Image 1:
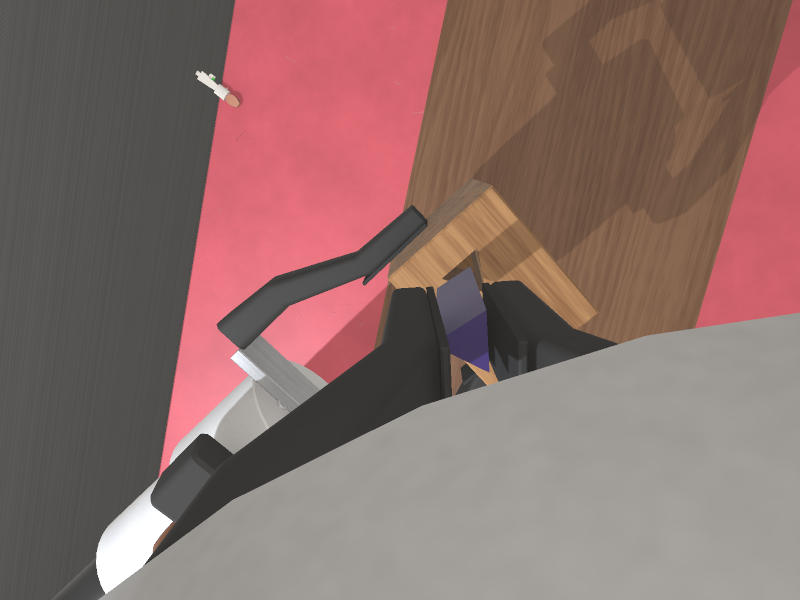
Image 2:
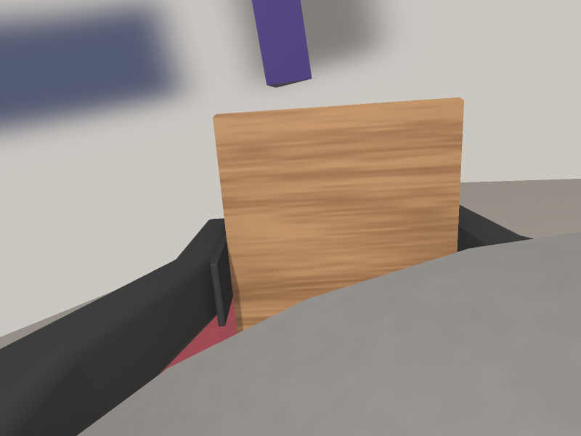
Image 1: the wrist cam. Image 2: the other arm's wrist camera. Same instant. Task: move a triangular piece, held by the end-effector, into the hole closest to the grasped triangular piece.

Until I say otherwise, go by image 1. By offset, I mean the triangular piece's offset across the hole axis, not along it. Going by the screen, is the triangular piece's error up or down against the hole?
The error is down on the screen.
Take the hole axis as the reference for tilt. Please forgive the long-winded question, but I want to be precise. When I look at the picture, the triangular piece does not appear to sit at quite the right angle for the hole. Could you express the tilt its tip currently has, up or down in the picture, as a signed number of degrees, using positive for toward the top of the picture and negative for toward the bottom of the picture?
-4°
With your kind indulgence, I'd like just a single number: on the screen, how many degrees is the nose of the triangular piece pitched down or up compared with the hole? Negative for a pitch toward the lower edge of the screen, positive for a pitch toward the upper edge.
-4°
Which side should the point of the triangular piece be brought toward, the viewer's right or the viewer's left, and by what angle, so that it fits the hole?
The viewer's left, 4°
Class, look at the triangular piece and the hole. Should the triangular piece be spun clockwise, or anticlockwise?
anticlockwise
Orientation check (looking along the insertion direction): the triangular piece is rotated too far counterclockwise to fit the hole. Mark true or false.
False
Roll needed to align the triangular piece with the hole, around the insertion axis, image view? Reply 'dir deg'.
ccw 8
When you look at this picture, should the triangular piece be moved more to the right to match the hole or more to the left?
right
